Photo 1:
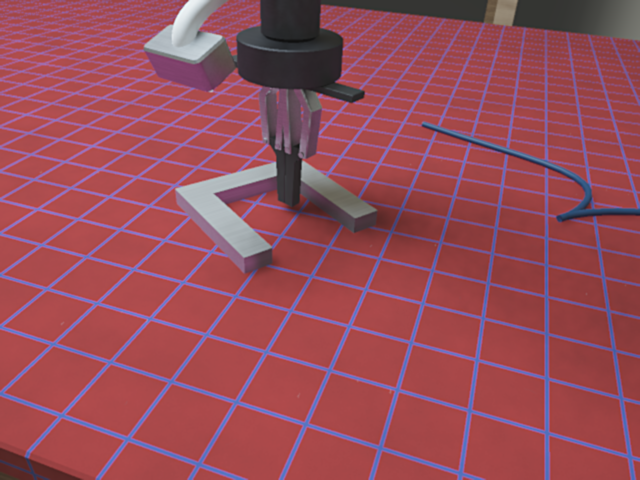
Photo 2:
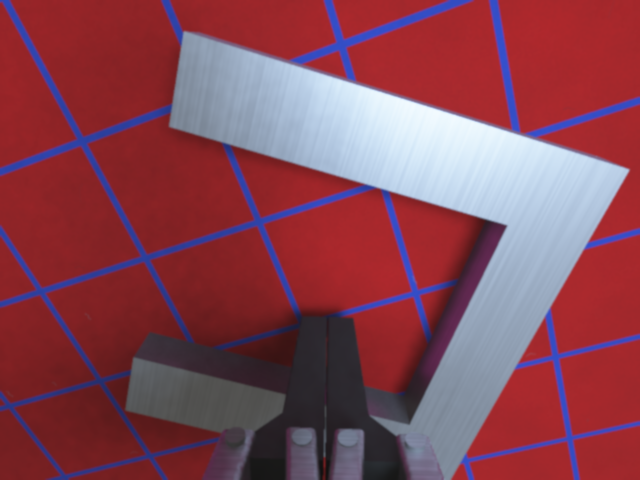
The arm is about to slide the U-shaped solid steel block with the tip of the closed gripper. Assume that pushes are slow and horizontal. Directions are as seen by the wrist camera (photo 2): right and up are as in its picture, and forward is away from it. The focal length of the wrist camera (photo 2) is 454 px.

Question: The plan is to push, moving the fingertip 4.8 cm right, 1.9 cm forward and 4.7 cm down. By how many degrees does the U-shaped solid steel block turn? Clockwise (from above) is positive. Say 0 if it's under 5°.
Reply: -14

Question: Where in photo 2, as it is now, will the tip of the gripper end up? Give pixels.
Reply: (452, 442)

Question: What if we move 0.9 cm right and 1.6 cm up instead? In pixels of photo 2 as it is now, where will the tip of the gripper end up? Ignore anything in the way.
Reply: (352, 282)

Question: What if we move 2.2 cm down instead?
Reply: (327, 395)

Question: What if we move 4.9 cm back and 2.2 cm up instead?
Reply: (330, 278)
